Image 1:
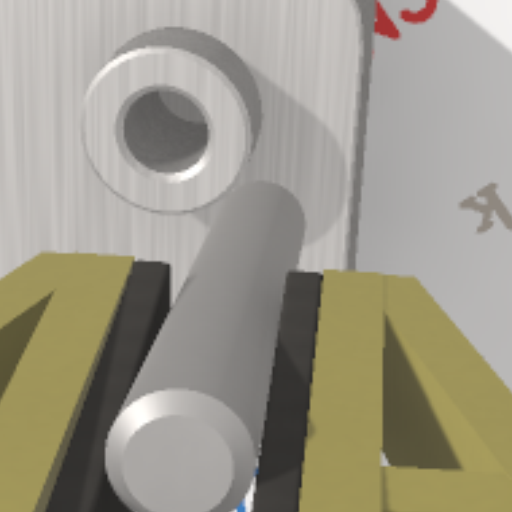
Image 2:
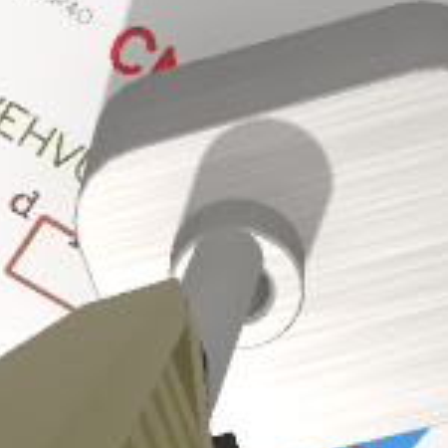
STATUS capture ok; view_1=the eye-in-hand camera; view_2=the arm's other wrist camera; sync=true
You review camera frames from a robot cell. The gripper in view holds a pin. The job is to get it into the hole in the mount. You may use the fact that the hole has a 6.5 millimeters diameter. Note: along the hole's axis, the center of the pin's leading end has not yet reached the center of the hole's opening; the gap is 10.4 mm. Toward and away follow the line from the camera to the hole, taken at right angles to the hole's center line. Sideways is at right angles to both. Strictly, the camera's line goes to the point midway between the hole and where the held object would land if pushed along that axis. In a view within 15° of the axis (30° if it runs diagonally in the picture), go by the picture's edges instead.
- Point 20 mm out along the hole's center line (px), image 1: x=108, y=224
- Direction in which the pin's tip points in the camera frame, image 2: [0.20, -0.43, 0.88]
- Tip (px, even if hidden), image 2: x=230, y=253
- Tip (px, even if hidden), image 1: x=262, y=221
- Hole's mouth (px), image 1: x=164, y=134
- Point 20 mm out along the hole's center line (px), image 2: x=231, y=401
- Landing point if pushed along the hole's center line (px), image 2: x=233, y=203

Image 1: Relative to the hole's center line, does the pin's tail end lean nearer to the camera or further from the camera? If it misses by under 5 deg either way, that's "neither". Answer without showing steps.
Nearer

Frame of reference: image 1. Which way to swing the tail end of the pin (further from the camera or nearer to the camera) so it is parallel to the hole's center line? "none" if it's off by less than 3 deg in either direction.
Further
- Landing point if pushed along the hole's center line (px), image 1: x=279, y=175
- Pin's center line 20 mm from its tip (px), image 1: x=237, y=294
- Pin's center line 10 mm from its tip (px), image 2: x=209, y=307
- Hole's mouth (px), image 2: x=236, y=291

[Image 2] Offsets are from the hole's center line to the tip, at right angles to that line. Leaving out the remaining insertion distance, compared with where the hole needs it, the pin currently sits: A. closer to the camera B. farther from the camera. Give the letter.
A

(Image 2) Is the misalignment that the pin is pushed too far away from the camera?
No
